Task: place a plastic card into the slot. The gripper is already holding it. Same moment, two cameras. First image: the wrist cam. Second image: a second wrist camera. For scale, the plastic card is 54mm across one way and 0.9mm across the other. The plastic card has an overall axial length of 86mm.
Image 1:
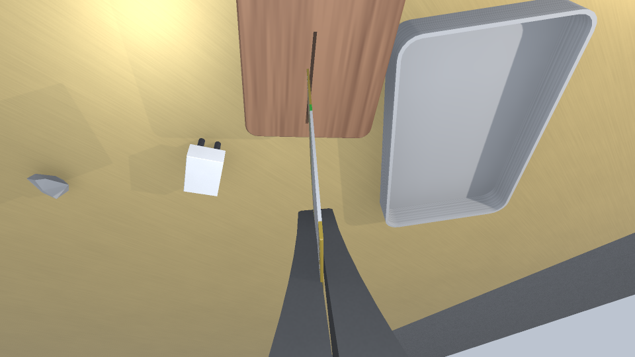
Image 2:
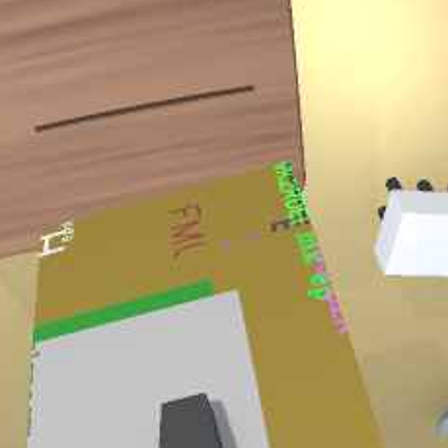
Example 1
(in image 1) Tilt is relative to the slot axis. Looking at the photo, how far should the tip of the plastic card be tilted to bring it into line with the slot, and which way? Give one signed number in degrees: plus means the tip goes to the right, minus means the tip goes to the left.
-2°
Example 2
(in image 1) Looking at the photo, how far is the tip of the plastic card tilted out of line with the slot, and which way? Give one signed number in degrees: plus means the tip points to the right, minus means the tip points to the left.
2°
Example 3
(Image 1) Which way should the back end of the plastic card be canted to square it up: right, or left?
It should be canted right.
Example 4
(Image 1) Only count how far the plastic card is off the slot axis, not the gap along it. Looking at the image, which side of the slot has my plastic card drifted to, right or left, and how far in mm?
Left, 4 mm
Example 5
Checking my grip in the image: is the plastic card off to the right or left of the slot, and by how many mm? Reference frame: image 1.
Left, 4 mm
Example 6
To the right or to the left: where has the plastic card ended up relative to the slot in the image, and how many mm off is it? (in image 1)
To the left, 4 mm
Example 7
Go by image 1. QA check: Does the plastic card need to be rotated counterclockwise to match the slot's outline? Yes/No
No
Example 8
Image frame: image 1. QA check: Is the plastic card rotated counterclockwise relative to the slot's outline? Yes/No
Yes
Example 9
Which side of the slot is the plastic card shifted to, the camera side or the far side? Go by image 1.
The far side, 1 mm.
